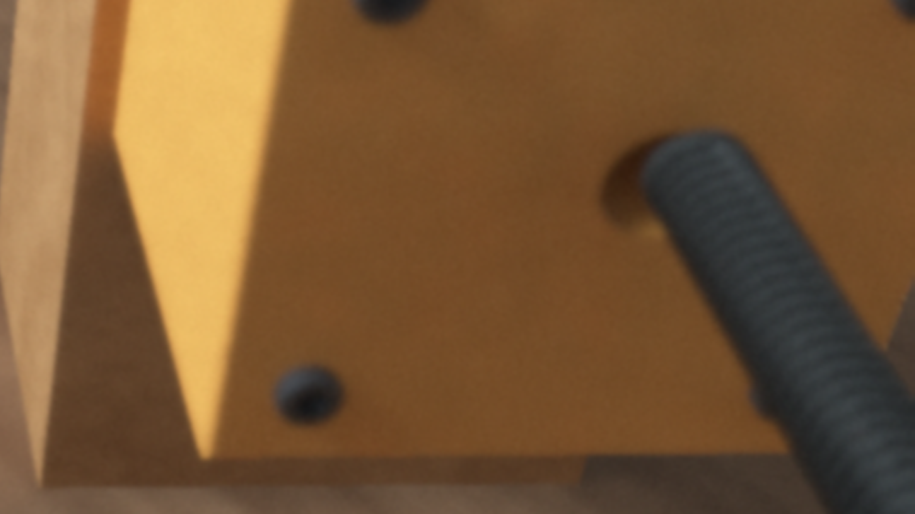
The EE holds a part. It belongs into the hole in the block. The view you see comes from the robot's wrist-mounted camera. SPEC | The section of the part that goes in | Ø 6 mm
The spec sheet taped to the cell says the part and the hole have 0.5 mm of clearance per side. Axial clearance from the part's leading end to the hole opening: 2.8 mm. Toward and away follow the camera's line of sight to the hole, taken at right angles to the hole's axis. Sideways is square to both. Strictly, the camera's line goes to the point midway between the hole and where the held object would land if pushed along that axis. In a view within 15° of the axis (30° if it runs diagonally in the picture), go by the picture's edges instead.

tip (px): x=695, y=171
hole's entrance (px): x=663, y=185
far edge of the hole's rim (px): x=688, y=226
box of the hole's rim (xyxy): [599, 133, 728, 236]
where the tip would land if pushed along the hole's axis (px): x=677, y=142
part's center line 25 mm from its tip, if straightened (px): x=894, y=492
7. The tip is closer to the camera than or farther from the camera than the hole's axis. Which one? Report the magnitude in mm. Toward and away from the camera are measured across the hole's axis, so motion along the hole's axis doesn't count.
closer, 2 mm
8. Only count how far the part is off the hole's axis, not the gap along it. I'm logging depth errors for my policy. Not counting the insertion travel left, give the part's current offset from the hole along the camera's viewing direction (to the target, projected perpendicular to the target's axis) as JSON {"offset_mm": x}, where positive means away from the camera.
{"offset_mm": -2}
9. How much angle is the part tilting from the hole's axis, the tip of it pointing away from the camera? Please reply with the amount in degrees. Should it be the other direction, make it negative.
+1.1
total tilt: 1.2 deg
